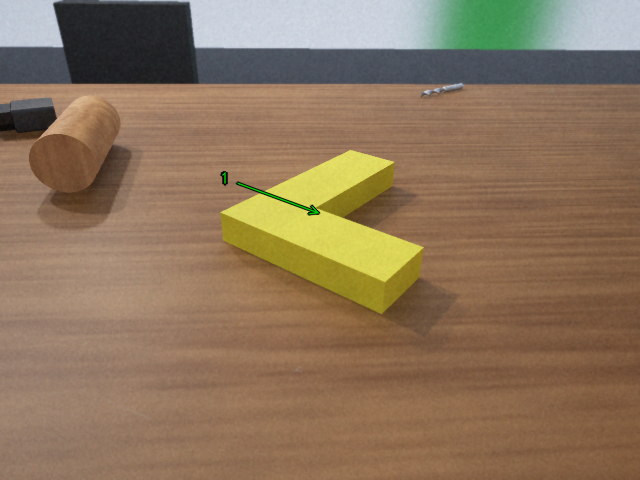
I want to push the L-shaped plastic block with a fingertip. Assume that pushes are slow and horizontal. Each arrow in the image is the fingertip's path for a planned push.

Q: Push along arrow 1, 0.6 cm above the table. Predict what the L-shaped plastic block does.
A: It slides along with almost no turn.
